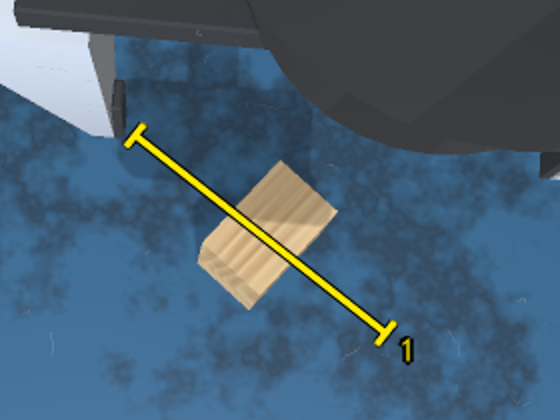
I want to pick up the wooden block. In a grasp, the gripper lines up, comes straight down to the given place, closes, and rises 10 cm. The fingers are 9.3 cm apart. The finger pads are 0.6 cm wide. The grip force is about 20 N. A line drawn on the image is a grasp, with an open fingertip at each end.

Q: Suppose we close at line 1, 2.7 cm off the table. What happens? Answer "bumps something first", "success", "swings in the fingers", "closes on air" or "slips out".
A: success
